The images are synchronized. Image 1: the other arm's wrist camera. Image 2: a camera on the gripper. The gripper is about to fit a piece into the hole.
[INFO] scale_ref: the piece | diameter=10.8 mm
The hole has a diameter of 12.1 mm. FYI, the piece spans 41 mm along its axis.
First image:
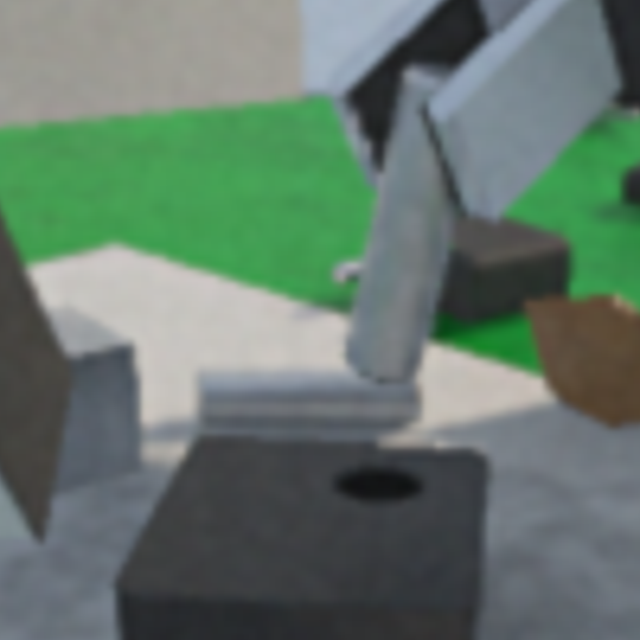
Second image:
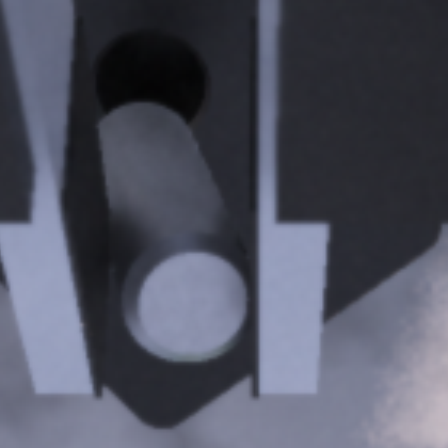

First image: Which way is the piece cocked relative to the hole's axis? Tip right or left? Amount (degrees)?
Left, 11.4 degrees

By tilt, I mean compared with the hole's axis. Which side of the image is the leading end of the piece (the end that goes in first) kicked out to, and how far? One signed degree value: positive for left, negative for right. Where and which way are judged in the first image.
11.4°

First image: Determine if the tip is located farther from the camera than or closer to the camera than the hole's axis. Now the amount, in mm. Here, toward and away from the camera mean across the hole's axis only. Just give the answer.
0 mm

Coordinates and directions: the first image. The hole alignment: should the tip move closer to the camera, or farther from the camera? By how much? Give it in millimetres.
0 mm

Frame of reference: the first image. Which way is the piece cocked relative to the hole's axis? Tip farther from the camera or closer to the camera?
Farther

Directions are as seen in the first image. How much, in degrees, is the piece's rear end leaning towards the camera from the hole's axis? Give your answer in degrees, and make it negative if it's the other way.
1.8
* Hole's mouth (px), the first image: [379, 482]
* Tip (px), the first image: [379, 371]
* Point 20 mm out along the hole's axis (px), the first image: [381, 351]
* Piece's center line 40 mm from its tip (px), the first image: [444, 86]
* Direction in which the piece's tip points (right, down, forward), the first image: [-0.25, 0.86, 0.44]
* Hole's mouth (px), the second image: [150, 88]
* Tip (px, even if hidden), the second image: [140, 152]
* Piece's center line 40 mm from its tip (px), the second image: [190, 297]
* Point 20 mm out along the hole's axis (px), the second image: [139, 161]
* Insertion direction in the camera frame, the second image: [0.00, -0.52, 0.85]
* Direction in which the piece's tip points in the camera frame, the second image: [-0.16, -0.41, 0.90]
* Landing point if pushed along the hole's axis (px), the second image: [150, 89]
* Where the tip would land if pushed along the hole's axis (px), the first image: [378, 483]

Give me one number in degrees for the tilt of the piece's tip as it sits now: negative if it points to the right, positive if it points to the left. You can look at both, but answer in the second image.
+7.9°

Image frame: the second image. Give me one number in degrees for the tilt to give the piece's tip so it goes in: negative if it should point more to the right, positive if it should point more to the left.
-7.9°
